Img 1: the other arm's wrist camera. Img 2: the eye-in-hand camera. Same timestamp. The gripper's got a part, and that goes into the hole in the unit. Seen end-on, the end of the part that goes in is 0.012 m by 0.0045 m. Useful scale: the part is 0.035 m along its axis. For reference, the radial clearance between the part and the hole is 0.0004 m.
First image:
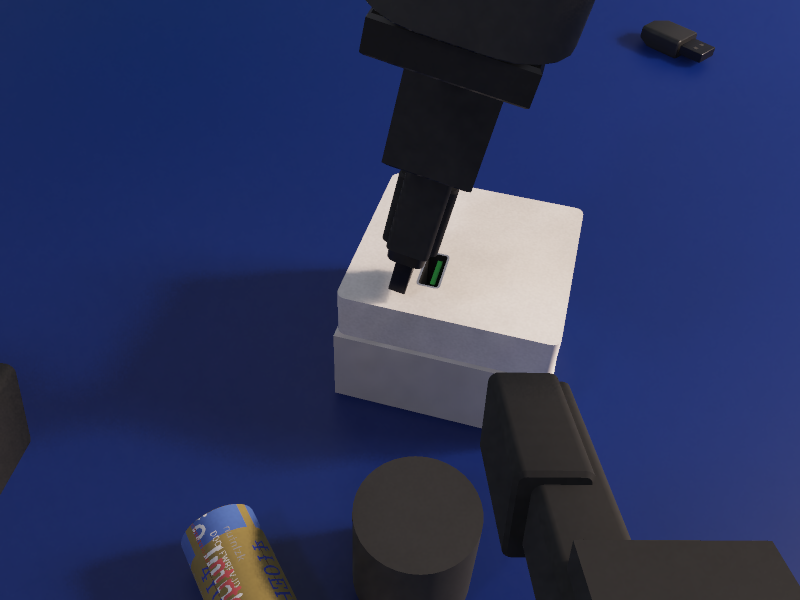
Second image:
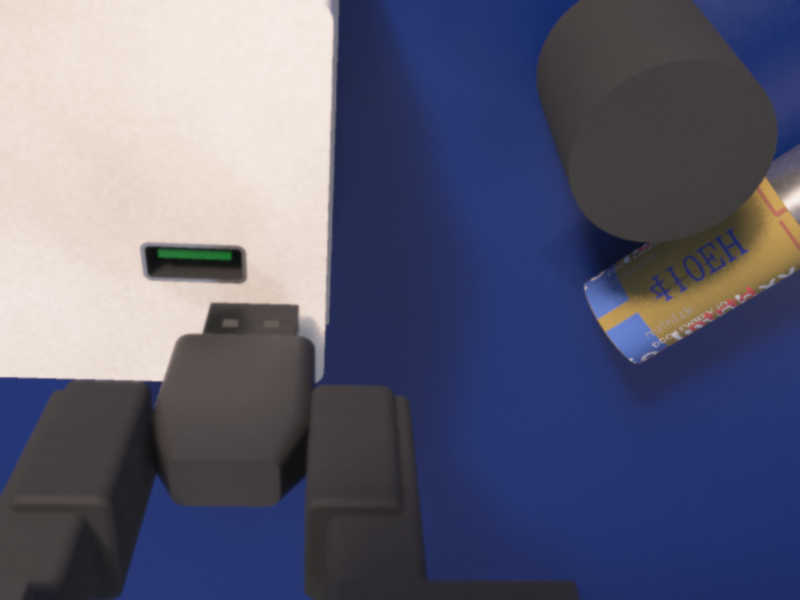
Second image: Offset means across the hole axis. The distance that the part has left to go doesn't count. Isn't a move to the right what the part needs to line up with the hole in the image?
No

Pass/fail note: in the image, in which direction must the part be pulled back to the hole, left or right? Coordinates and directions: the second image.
Left

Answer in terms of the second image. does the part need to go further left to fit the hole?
yes

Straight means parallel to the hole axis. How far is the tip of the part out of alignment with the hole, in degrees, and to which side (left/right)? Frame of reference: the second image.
2 degrees, right

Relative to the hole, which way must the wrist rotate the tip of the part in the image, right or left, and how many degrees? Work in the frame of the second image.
Left, 2 degrees

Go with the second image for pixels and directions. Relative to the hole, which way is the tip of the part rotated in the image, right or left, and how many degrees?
Right, 2 degrees

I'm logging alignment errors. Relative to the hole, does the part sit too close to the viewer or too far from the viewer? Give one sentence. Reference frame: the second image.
It sits too far from the viewer.

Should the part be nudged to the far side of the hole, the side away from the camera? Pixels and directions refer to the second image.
No

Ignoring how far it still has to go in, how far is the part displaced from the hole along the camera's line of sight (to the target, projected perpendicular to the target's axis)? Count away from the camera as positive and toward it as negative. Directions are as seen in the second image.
+5.1 mm

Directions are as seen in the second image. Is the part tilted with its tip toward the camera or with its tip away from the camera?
It's tilted 10° with its tip away from the camera.

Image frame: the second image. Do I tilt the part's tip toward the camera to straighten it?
Yes.

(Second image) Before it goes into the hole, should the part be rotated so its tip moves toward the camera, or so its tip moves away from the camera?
It should be rotated so its tip moves toward the camera.
